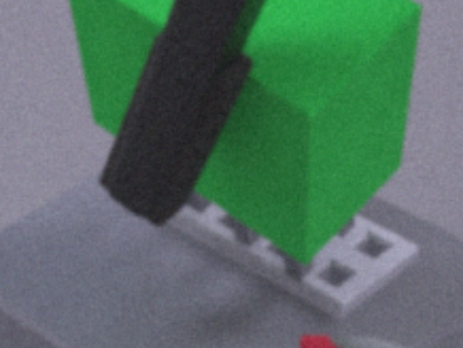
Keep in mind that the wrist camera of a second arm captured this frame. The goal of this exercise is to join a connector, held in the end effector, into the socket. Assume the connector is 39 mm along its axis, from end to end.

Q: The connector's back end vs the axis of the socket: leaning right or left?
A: Left
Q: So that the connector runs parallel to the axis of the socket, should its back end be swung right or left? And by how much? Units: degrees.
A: Right, 5°
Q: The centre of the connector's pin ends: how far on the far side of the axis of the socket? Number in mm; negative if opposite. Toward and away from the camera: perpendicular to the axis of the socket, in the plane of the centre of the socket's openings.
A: -3
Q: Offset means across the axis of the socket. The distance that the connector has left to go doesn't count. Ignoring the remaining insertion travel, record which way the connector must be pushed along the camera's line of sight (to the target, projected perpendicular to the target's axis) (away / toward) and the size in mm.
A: Away, 3 mm
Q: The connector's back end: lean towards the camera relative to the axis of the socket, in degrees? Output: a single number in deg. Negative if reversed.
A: 21
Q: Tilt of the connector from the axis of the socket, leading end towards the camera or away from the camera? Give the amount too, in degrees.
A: Away, 21°
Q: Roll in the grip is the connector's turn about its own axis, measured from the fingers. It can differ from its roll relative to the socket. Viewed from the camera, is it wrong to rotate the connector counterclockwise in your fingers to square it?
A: No
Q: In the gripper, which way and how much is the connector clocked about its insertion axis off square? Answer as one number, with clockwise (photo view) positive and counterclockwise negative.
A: 8°
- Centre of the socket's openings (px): [277, 218]
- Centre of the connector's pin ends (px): [244, 198]
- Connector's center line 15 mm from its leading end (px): [241, 127]
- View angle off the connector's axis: 34°
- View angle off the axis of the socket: 54°
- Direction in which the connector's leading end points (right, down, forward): [0.17, 0.45, 0.88]
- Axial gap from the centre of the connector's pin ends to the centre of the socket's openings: 5 mm
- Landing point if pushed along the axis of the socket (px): [240, 228]
